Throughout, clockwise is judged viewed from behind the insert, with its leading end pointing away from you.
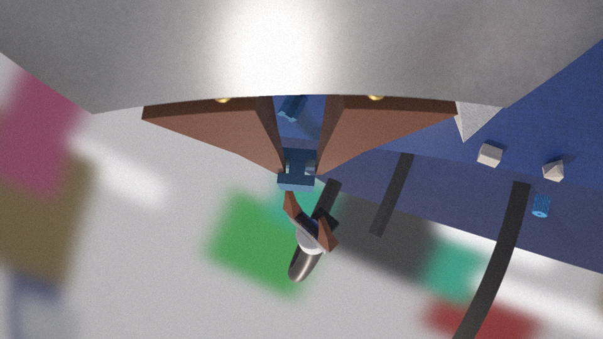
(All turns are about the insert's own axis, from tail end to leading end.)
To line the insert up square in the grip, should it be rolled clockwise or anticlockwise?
anticlockwise
